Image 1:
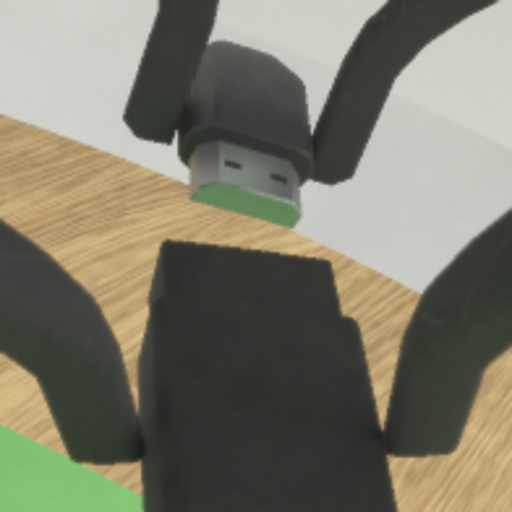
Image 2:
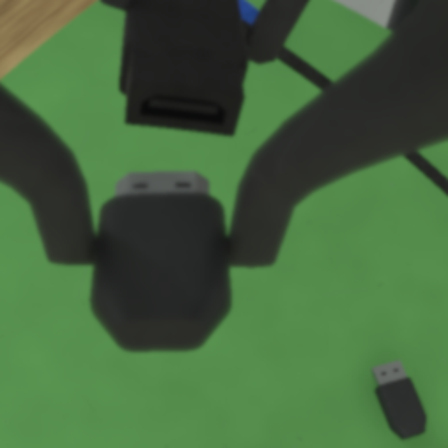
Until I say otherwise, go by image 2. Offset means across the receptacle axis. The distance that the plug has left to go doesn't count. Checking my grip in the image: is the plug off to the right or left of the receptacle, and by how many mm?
Left, 3 mm
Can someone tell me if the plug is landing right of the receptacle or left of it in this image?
It's landing left of it.
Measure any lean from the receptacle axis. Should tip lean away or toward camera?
toward
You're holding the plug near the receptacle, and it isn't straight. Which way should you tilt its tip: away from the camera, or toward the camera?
toward
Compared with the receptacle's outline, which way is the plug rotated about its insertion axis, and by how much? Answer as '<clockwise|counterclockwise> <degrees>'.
counterclockwise 10
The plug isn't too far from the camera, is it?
Yes, it is.
